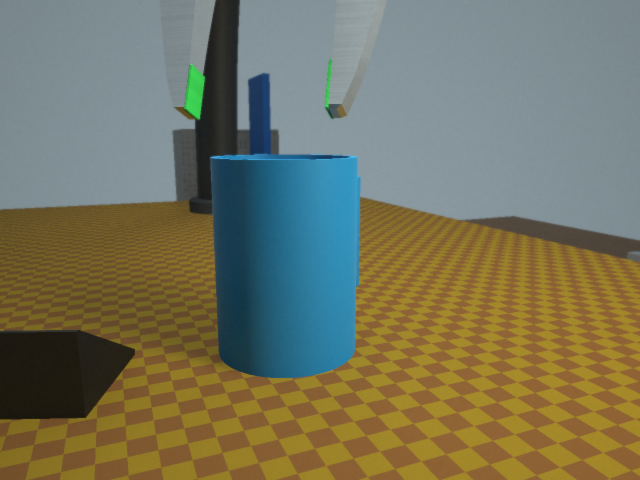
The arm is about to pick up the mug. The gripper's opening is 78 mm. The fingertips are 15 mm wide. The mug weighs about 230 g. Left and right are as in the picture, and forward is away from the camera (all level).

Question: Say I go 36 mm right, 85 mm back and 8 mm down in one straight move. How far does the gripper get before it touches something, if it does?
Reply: All the way
